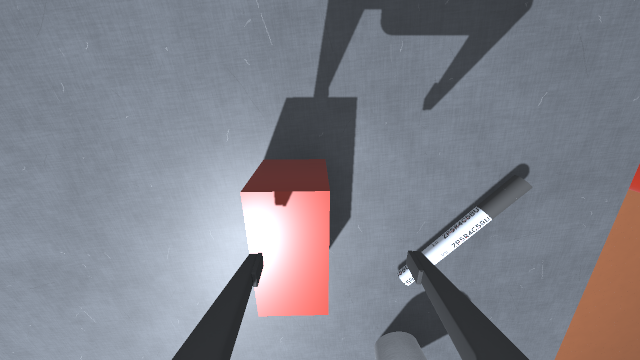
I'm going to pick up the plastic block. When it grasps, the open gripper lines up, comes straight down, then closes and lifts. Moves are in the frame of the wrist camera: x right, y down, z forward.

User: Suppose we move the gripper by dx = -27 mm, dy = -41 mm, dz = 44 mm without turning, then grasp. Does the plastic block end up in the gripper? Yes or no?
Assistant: Yes
